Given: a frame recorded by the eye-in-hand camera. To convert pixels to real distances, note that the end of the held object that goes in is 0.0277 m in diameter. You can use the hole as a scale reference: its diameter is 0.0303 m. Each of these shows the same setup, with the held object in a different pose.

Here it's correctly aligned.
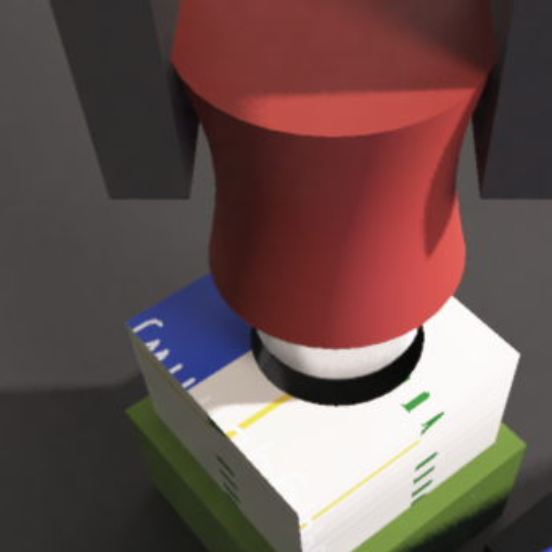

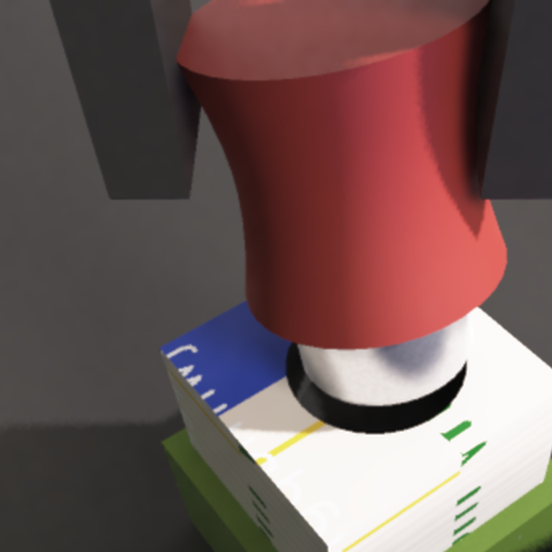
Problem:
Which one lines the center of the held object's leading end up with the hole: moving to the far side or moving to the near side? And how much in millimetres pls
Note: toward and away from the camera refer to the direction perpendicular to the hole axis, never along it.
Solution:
Far side, 1.1 mm
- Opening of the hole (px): (376, 361)
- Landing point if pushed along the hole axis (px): (387, 366)
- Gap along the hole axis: 3.8 mm

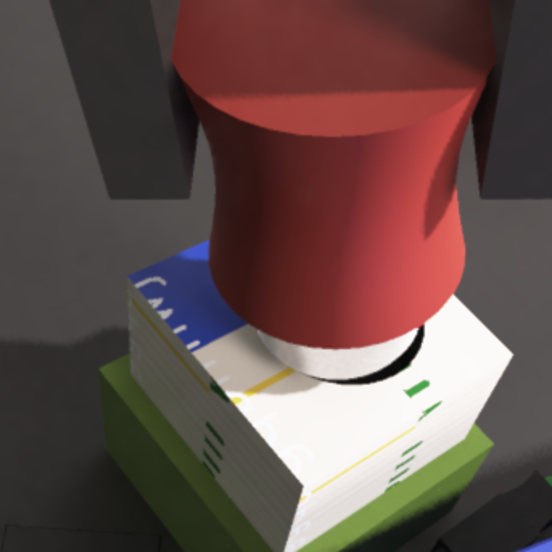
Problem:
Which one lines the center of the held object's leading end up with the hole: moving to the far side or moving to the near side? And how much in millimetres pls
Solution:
Far side, 4.4 mm
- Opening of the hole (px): (341, 314)
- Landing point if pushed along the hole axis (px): (332, 332)
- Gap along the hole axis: 4.5 mm

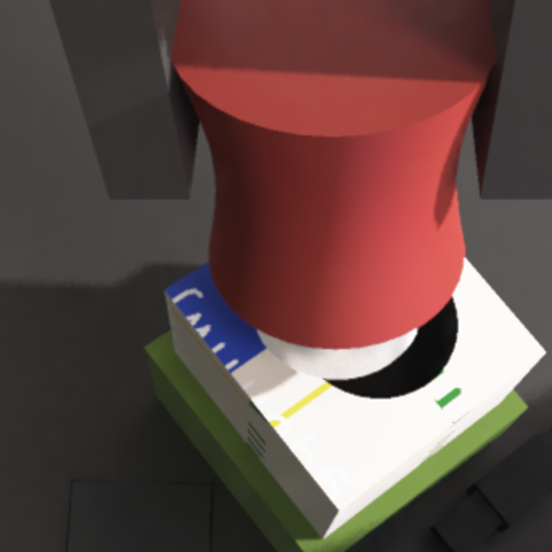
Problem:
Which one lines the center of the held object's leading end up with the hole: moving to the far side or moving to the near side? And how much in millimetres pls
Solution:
Far side, 5.0 mm
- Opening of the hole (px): (375, 318)
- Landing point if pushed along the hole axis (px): (332, 331)
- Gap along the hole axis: 6.7 mm

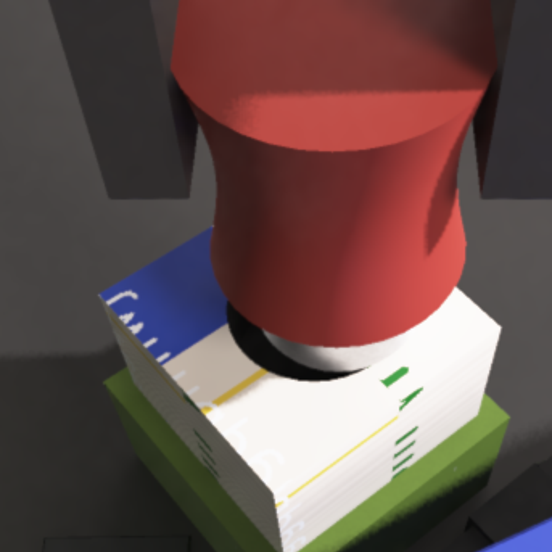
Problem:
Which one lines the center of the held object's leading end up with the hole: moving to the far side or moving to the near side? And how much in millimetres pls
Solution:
Far side, 0.2 mm
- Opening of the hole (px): (315, 306)
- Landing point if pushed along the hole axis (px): (338, 307)
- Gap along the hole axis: 0.2 mm

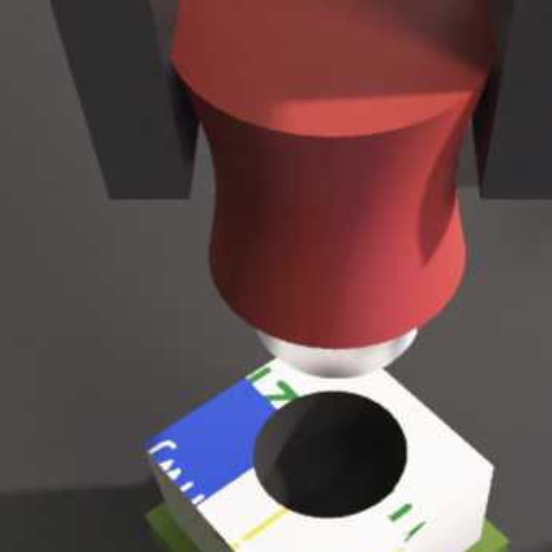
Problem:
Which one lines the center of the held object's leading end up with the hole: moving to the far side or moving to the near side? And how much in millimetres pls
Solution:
Near side, 6.2 mm
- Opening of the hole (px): (330, 451)
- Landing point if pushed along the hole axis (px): (344, 424)
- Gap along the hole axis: 30.8 mm

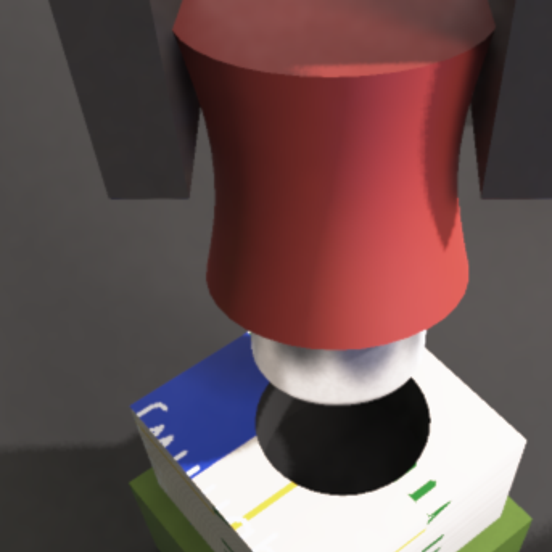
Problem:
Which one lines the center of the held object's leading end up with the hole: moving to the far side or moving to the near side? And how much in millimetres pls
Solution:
Near side, 5.3 mm
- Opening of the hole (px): (343, 418)
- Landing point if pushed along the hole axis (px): (338, 393)
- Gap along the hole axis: 12.3 mm

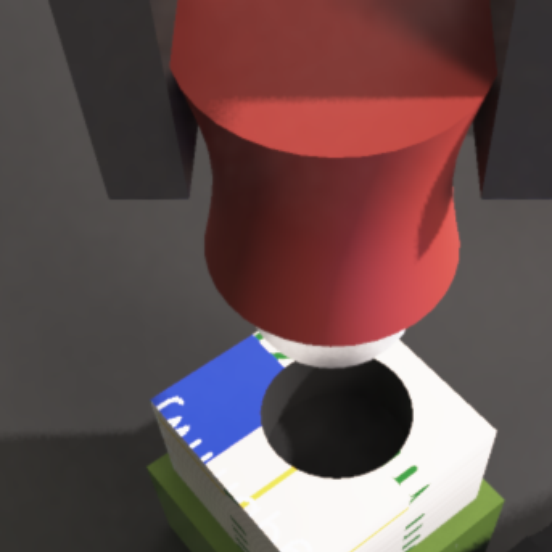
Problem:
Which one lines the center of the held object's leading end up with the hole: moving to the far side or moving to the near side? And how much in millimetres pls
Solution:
Near side, 3.4 mm
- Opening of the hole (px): (336, 411)
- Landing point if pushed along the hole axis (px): (332, 397)
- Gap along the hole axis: 29.0 mm
